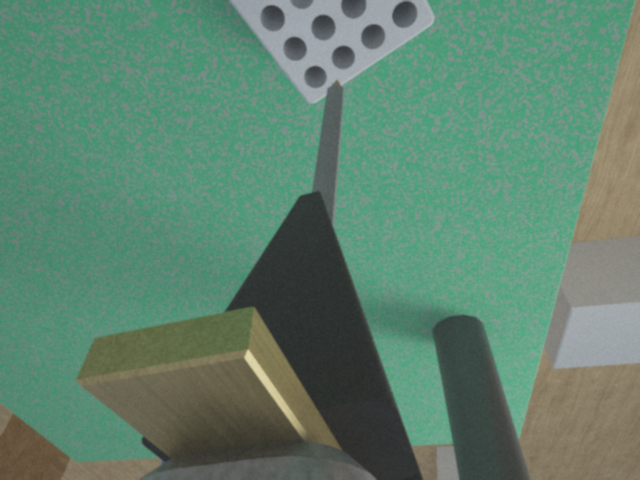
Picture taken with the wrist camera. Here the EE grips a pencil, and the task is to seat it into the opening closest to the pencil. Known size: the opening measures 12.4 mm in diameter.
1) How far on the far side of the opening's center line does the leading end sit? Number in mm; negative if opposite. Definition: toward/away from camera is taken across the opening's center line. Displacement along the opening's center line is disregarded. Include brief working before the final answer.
Leading end at [337, 80], opening at [343, 57]
Gap along the axis ≈ 21.0 mm
Pushed straight in, it lands at [336, 64]
Its miss has a component of 6.2 px away from the camera
Scale that way ≈ 1.92 px/mm
Offset = 6.2 / 1.92 = 3.2 mm
Final answer: 3.2
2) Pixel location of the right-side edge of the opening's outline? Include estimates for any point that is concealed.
[355, 57]
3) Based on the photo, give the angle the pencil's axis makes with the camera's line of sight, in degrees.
23
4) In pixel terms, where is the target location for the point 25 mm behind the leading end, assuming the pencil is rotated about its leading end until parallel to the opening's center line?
[337, 102]
